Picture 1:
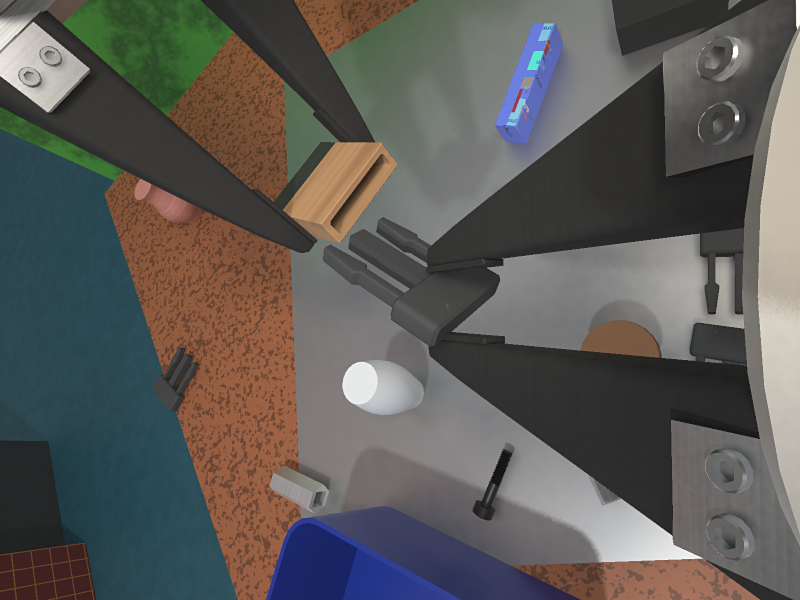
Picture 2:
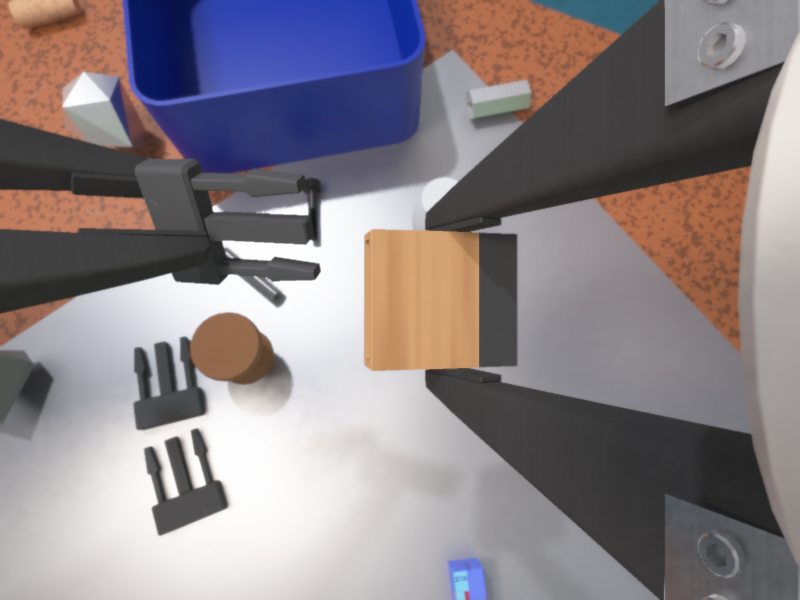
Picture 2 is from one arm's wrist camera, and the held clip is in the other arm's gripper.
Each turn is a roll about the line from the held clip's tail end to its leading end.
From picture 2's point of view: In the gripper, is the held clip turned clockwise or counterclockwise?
Clockwise
